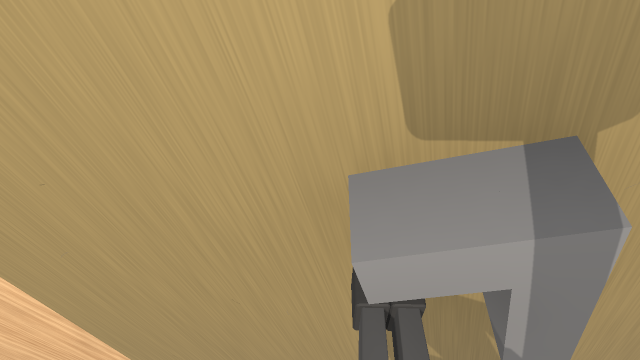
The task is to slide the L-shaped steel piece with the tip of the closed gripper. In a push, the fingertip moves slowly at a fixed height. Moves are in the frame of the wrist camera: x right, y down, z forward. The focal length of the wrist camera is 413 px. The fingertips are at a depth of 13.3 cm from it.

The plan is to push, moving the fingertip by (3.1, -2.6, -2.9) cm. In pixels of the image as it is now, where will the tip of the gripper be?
(521, 197)

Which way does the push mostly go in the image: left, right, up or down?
right

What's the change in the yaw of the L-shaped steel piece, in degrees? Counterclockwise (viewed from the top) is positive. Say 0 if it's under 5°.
-38

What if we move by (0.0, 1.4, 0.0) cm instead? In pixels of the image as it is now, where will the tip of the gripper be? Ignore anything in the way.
(383, 315)

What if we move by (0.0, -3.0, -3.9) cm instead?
(409, 181)
